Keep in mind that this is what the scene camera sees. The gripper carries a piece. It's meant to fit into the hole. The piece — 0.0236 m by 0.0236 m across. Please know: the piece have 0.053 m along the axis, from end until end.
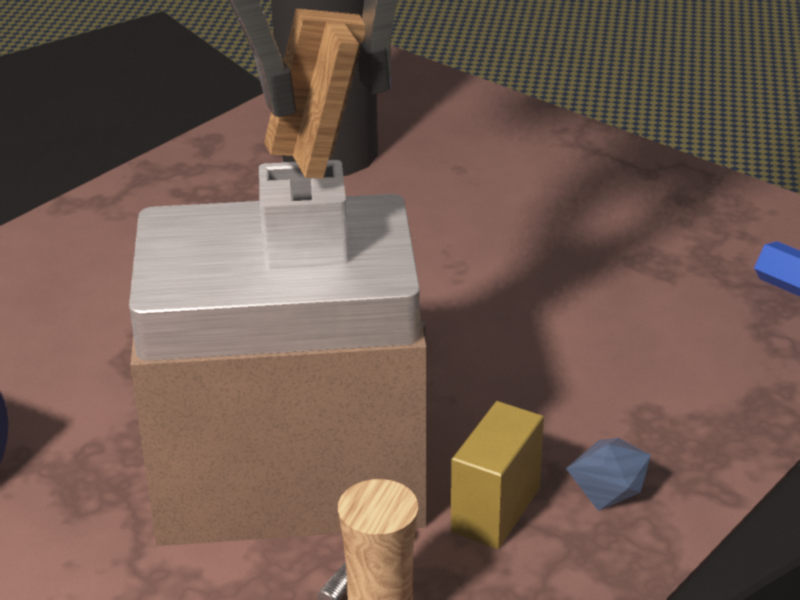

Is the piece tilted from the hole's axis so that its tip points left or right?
left

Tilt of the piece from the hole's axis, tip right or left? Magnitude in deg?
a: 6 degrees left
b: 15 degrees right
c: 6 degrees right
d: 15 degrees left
d

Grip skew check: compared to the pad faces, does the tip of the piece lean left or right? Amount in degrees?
left, 19 degrees

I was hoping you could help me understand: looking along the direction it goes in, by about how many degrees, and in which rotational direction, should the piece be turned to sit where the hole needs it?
15° clockwise

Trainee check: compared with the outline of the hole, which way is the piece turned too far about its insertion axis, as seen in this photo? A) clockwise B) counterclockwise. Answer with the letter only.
B
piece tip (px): [304, 160]
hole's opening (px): [301, 182]
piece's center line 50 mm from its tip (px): [336, 34]
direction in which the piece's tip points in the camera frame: [-0.25, 0.81, 0.53]

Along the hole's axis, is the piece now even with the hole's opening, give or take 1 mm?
no
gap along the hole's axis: 8.9 mm
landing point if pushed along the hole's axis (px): [305, 182]
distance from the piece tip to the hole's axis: 1.4 mm
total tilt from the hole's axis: 15 degrees
